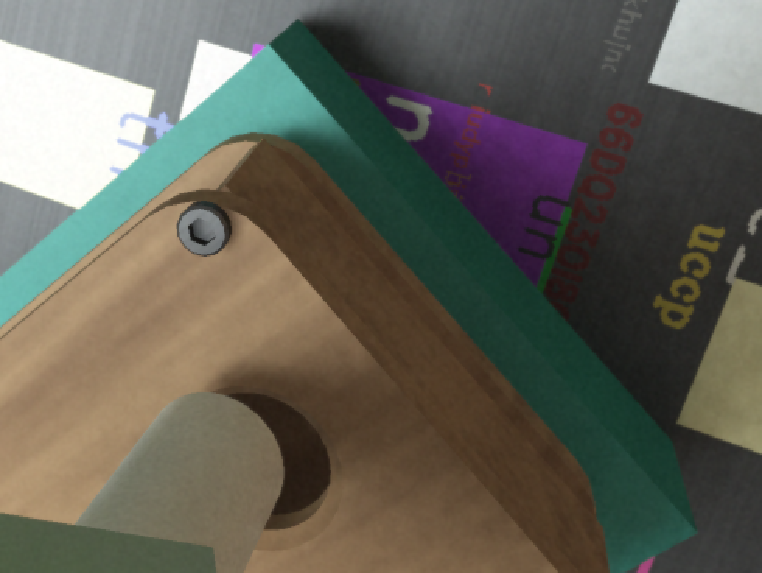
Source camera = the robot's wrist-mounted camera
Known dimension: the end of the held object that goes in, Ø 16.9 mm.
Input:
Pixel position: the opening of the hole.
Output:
(253, 469)

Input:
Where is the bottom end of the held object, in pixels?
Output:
(217, 454)

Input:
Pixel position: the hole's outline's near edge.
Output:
(280, 408)

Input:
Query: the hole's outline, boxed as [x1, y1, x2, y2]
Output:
[182, 399, 328, 537]

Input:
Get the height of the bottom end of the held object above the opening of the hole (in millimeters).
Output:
8 mm

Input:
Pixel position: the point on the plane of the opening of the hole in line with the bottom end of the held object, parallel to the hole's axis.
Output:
(232, 423)

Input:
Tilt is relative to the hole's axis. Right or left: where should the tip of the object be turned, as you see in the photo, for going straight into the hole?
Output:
left

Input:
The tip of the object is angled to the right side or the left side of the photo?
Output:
It is angled to the right side.

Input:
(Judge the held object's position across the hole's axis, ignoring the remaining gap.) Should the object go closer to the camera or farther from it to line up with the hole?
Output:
Farther

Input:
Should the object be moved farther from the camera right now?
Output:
Yes

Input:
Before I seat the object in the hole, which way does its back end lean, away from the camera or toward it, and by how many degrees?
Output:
Toward the camera, by 2 degrees.

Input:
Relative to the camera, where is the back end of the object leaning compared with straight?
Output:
Toward the camera
